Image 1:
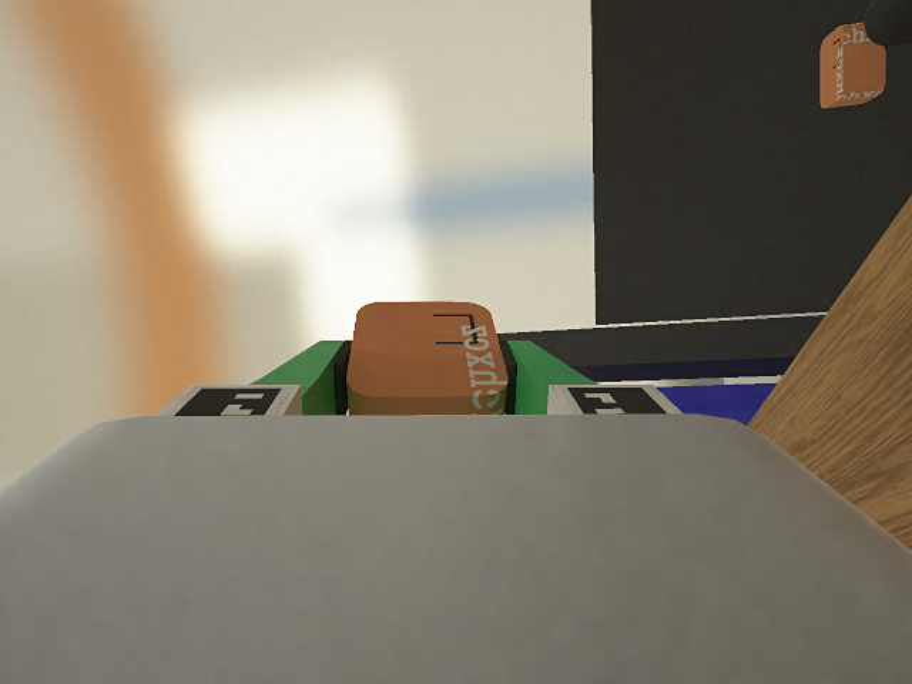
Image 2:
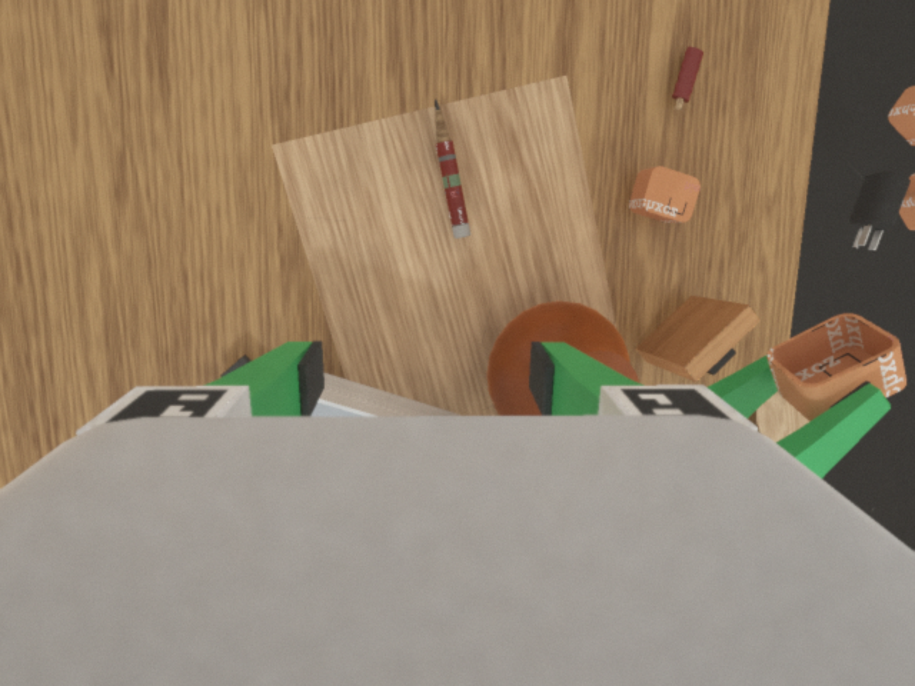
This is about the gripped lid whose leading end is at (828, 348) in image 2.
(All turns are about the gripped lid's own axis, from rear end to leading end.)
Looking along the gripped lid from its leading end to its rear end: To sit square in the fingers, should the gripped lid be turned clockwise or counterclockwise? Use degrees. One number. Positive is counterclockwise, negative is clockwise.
+1.7
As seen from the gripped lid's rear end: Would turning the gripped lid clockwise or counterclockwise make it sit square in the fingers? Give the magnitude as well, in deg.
Clockwise, 1.7°
